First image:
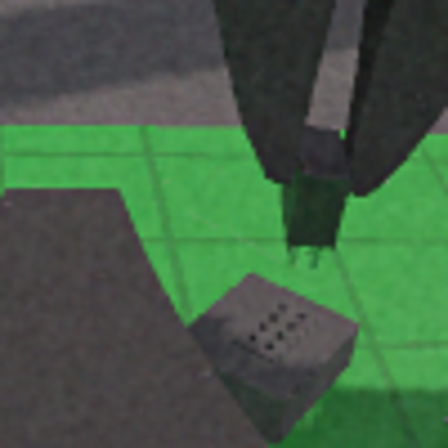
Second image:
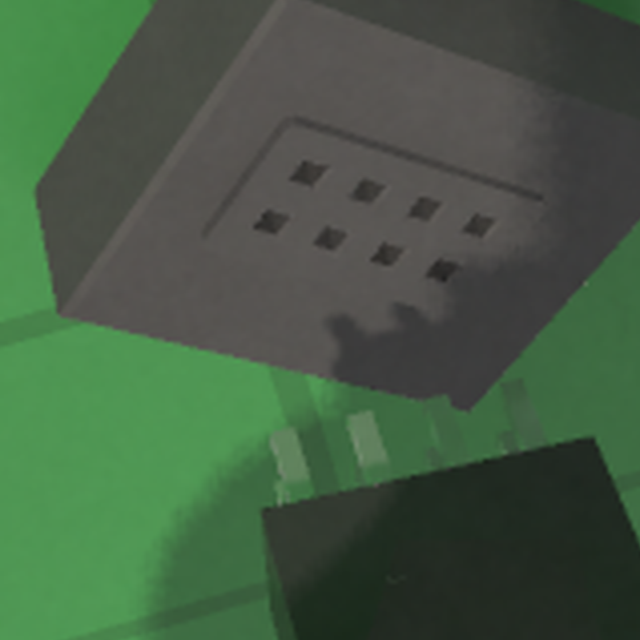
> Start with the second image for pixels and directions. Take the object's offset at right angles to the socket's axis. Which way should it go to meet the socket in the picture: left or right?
Right

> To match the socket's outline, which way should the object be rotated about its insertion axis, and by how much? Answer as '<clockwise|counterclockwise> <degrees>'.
clockwise 34

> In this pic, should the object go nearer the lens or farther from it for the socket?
Farther

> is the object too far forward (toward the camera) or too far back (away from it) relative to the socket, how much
too far forward, 3 mm
